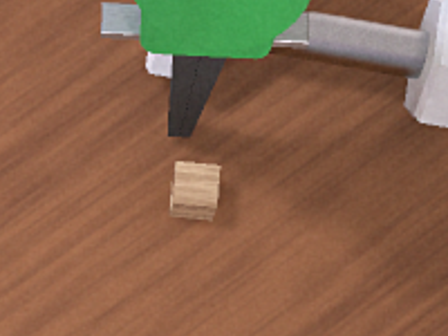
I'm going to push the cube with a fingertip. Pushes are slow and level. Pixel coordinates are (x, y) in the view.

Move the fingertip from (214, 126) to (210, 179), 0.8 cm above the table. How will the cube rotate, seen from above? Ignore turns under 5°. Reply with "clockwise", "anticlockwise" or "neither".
clockwise
